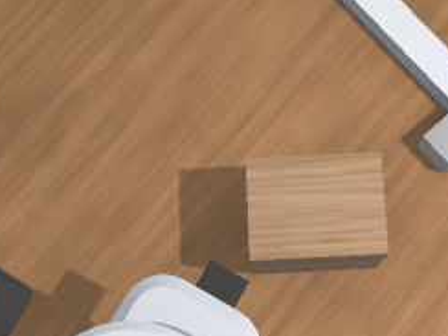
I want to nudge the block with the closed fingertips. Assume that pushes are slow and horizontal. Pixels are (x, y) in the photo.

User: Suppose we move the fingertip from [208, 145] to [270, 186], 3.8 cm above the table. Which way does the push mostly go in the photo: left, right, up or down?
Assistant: right

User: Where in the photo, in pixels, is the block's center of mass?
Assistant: [314, 216]

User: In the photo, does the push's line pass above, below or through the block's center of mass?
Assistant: Through it

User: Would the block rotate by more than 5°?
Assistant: No
